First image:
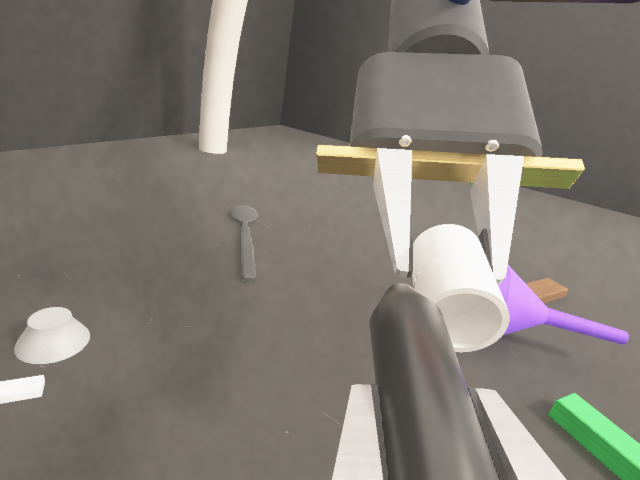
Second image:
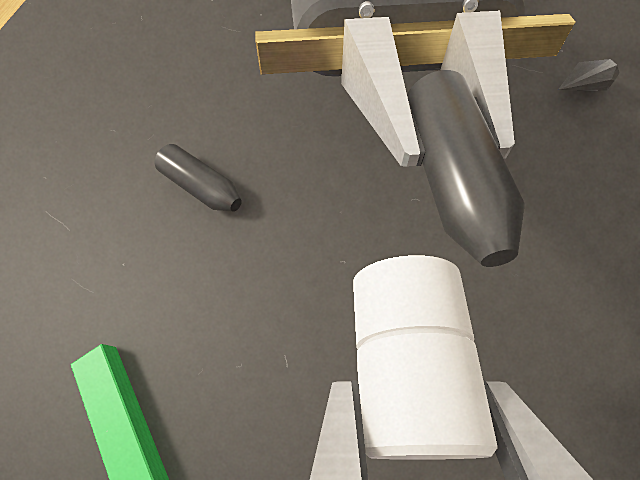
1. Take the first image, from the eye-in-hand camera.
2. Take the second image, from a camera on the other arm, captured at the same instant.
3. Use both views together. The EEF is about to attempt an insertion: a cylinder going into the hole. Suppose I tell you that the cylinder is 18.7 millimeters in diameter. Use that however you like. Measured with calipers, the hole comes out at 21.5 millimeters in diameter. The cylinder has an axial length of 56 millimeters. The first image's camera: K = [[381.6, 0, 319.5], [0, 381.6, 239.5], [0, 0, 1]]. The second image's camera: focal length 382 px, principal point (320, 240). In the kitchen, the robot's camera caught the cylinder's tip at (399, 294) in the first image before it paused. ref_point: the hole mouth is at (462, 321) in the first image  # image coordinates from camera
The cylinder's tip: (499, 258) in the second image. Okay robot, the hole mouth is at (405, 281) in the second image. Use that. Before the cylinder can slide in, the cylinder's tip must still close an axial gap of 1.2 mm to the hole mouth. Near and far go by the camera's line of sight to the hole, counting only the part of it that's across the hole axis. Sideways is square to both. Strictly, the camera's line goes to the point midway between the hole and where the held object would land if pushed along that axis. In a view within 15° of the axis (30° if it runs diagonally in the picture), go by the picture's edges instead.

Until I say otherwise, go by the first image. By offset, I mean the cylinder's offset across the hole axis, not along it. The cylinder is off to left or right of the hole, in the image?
Left

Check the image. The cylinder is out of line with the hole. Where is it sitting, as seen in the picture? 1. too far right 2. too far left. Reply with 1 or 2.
2

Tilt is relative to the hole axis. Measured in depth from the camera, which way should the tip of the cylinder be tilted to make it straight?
Away from the camera

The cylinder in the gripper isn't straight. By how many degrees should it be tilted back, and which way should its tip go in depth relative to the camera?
2°, tip away from the camera

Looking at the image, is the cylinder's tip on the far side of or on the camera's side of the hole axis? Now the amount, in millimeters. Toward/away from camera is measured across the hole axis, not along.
14.2 mm to the camera's side

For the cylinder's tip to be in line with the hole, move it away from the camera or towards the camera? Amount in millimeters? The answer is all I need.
14.2 mm away

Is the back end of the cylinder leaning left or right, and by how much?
Right, 5°

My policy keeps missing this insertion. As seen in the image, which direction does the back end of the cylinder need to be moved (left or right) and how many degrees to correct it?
Left, 5 degrees

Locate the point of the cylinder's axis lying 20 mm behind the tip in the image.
(411, 348)

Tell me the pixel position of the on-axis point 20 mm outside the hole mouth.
(477, 378)

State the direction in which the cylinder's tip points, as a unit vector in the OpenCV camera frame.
[0.03, -0.53, 0.85]

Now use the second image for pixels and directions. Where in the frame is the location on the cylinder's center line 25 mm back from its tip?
(465, 174)

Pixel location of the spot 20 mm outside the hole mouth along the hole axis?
(396, 214)

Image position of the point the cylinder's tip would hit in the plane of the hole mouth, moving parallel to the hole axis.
(500, 263)

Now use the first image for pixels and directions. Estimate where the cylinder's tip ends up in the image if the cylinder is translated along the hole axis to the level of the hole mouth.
(399, 291)
